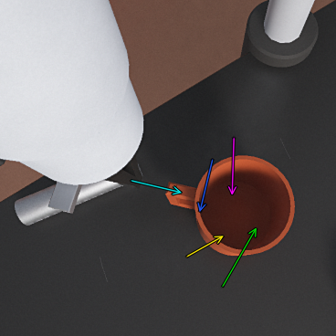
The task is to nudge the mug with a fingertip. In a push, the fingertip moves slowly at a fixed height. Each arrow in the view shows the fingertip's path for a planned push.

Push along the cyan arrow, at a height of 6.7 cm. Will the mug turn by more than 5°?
No.
